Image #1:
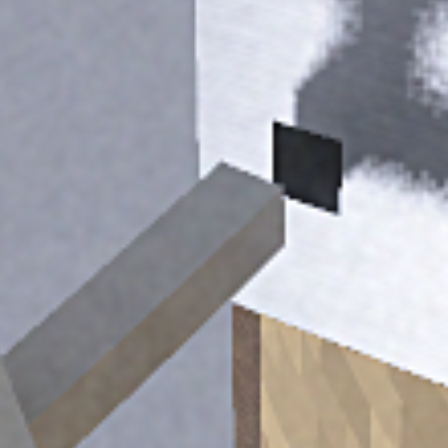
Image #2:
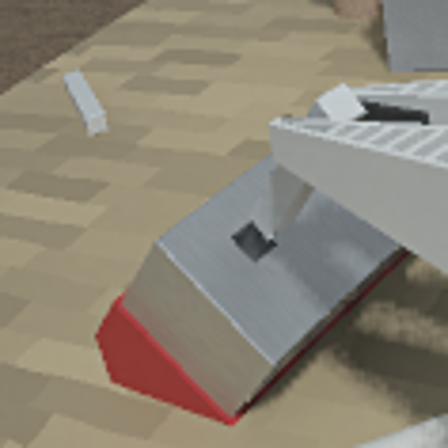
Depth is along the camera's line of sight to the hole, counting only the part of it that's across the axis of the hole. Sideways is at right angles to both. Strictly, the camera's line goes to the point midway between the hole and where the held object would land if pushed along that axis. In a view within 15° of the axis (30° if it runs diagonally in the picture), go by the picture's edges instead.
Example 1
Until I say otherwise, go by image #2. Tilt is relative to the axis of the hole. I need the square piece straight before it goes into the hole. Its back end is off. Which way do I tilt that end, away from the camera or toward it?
Away from the camera.

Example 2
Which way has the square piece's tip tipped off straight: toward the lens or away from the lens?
Away from the lens, by 10°.

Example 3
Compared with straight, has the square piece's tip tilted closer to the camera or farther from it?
Farther from the camera.

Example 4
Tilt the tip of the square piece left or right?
Left

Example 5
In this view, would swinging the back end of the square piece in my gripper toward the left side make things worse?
Yes
